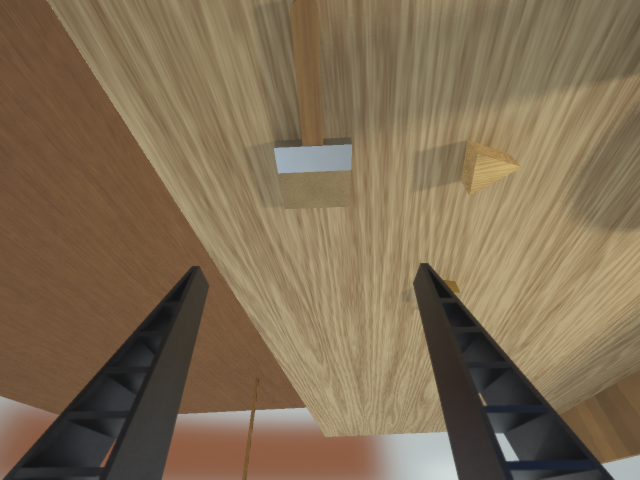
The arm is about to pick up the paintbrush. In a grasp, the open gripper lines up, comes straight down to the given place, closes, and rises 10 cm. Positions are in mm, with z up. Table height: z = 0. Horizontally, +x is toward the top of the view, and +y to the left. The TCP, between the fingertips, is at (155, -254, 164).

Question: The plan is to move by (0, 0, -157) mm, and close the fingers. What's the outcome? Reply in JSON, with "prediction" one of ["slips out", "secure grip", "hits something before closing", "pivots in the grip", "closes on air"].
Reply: {"prediction": "secure grip"}

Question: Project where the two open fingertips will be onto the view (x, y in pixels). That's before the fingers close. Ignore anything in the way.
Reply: (253, 127) and (371, 125)
